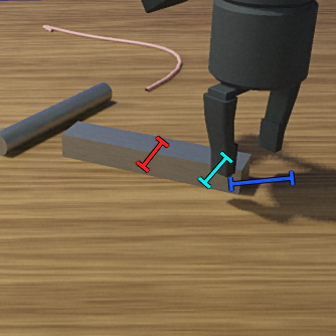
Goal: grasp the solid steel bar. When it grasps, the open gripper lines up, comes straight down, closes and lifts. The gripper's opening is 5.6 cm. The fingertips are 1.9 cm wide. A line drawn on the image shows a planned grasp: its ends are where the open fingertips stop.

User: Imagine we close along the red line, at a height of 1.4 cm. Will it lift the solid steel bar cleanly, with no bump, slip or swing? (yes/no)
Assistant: yes
